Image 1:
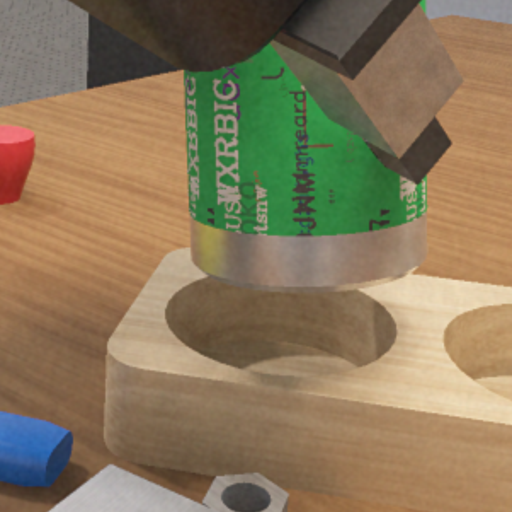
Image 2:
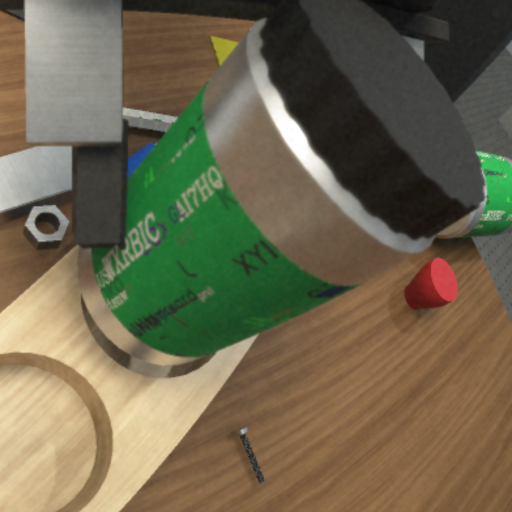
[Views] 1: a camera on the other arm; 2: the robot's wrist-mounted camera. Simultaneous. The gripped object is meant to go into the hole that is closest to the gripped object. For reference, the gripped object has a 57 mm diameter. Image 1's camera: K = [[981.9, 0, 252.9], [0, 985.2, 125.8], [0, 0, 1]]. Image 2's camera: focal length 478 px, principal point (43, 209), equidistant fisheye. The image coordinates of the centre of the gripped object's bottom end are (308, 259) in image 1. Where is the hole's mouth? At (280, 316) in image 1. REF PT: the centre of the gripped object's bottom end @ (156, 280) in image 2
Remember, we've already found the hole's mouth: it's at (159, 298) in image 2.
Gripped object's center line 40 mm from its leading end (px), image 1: (304, 95)
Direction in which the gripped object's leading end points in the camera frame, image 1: [0.03, 0.99, 0.13]
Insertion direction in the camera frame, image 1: [-0.07, 0.96, 0.26]
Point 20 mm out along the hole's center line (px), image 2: (181, 278)
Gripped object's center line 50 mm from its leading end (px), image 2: (255, 206)
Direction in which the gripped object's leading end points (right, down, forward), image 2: [-0.30, 0.47, 0.83]
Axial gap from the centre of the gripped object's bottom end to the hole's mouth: 18.7 mm
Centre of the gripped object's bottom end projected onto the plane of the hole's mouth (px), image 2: (138, 298)
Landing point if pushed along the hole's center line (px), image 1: (301, 329)

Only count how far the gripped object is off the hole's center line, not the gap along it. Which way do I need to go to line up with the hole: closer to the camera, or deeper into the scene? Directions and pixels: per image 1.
Deeper into the scene.

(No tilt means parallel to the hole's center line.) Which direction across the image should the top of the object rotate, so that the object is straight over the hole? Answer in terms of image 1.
Right

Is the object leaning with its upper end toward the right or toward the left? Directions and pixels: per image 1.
Its upper end is leaning toward the left.

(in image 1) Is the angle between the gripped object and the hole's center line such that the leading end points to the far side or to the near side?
Near side

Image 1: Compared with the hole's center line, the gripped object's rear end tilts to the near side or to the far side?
Far side
